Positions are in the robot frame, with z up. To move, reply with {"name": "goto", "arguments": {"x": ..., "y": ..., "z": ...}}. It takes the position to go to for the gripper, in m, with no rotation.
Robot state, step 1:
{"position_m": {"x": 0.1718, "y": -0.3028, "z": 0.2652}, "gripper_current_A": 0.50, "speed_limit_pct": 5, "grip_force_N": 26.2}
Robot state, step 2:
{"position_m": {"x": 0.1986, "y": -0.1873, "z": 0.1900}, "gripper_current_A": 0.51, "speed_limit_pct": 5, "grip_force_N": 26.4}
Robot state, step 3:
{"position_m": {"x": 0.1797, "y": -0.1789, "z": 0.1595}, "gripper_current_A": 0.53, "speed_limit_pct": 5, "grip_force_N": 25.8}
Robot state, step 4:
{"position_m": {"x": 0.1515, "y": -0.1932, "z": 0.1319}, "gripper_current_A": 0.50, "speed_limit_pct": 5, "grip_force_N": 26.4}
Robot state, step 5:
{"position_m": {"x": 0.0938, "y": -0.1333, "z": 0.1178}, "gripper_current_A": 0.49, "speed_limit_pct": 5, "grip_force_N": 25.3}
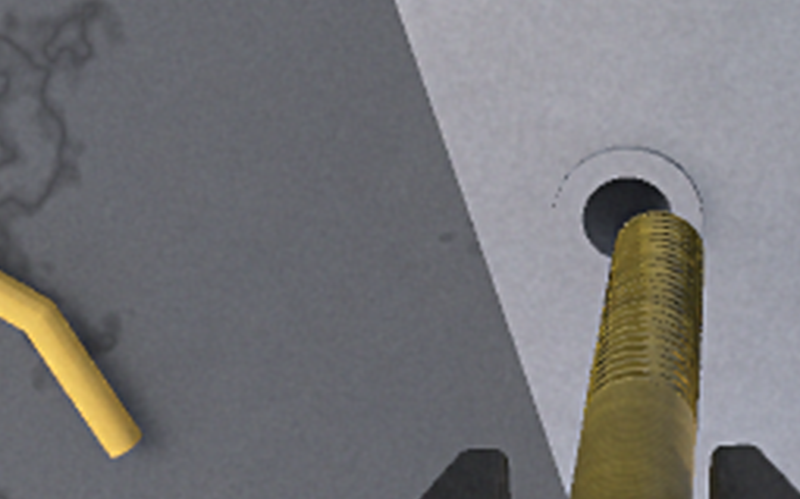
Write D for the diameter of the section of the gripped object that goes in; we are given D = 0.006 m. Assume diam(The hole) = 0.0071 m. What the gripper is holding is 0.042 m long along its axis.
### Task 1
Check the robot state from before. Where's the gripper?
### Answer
{"x": 0.0938, "y": -0.1333, "z": 0.1178}

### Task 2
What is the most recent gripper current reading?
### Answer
0.49 A

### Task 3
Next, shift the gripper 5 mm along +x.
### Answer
{"name": "goto", "arguments": {"x": 0.0988, "y": -0.1333, "z": 0.1178}}
